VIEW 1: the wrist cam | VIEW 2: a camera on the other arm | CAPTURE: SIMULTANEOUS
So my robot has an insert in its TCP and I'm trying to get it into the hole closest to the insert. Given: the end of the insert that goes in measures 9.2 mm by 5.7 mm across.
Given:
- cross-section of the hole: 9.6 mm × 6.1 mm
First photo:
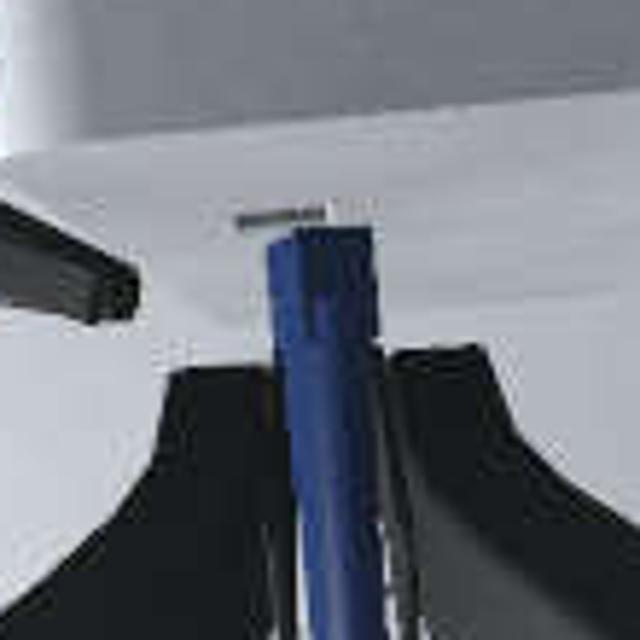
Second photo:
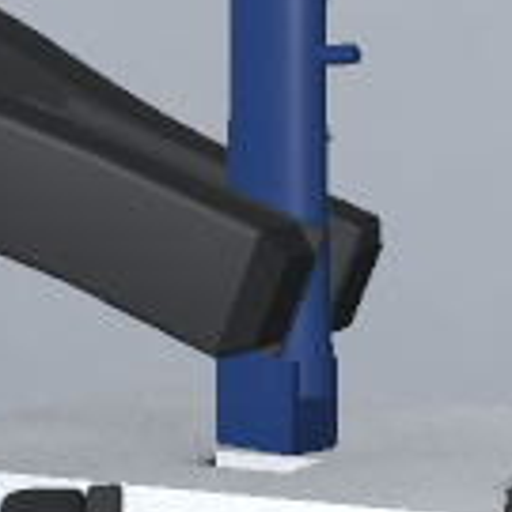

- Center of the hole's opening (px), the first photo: [285, 220]
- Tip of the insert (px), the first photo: [317, 235]
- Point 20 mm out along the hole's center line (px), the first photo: [306, 491]
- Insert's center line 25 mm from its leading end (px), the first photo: [343, 568]
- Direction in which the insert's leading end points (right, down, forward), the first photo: [-0.08, -0.99, -0.06]
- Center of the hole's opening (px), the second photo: [250, 461]
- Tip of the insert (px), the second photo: [276, 446]
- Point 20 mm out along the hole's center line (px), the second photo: [250, 233]
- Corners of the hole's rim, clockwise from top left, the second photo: [185, 462], [216, 452], [314, 460], [285, 471]
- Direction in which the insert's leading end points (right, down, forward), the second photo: [0.02, 0.99, 0.16]
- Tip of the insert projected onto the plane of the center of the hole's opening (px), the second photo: [276, 458]
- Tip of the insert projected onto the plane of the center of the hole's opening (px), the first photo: [315, 220]

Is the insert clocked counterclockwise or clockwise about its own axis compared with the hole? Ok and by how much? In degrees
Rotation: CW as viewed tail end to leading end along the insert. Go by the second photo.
Clockwise, 18 degrees

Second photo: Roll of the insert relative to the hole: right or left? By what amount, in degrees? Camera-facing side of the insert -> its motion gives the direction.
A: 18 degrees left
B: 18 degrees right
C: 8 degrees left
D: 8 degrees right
A

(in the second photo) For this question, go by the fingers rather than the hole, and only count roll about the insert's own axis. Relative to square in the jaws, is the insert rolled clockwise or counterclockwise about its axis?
Clockwise

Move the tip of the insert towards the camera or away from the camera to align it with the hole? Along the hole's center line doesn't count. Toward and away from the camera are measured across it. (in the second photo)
Towards
